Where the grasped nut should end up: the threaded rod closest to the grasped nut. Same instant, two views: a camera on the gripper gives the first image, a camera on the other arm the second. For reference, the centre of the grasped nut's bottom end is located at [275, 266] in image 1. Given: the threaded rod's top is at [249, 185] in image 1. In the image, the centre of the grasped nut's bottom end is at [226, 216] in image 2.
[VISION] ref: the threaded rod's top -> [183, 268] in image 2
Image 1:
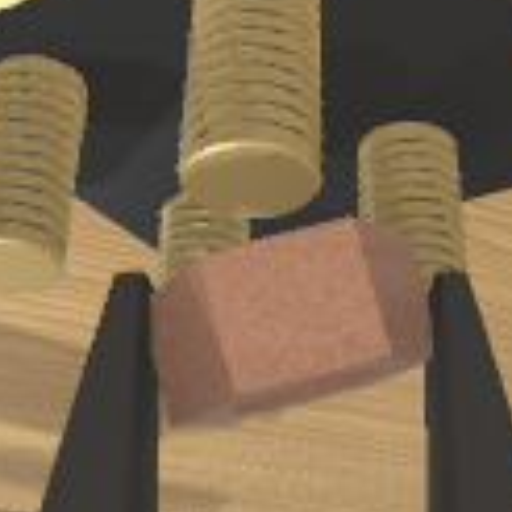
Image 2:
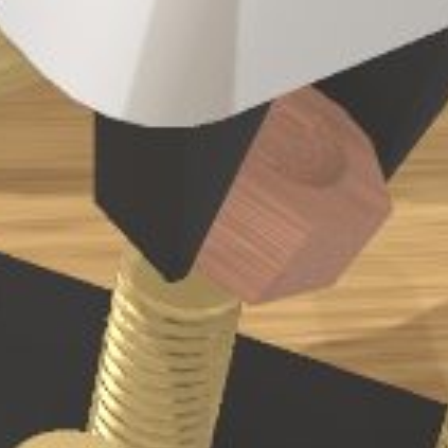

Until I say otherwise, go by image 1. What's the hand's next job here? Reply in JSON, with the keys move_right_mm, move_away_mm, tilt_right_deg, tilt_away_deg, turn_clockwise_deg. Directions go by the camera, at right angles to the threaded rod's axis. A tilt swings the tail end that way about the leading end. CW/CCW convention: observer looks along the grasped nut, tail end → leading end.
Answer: {"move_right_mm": -3.8, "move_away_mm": -2.7, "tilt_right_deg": -16, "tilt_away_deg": -13, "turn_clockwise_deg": 0}
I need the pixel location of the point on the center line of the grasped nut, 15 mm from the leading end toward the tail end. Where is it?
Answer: [304, 376]
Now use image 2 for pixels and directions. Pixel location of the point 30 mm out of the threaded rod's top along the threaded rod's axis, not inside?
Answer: [217, 109]
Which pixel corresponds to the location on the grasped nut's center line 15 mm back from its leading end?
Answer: [280, 145]
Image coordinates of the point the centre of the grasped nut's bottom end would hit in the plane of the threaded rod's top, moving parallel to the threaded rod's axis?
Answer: [214, 271]
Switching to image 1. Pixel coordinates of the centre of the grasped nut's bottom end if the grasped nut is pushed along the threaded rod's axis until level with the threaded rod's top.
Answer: [276, 196]
